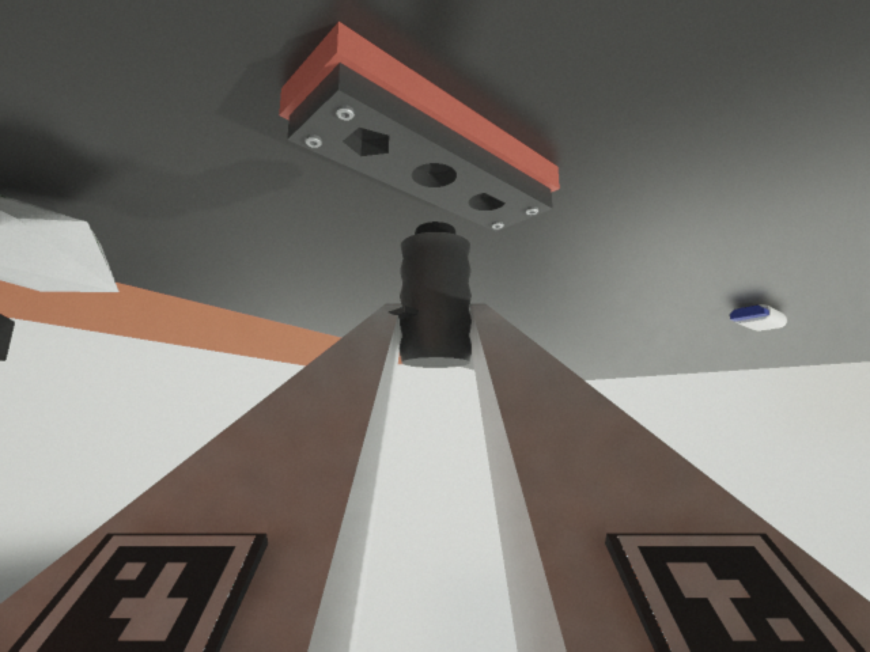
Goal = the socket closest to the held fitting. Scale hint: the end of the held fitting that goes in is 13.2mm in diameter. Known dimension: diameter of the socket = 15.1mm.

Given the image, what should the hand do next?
It's lined up and straight, so guide it straight in.
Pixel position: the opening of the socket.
[434, 175]
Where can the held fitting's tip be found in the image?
[435, 230]
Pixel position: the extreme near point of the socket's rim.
[434, 163]
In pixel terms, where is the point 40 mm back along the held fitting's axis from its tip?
[435, 353]
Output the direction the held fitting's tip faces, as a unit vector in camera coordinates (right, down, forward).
[0.00, -0.97, 0.23]
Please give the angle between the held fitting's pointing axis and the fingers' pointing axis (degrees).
56°
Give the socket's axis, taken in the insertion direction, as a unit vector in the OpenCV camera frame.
[0.00, -0.97, 0.23]
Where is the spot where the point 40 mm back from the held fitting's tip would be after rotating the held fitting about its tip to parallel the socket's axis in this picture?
[435, 353]
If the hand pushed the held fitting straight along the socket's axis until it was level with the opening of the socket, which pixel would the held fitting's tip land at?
[435, 176]
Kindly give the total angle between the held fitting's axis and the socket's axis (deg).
0°
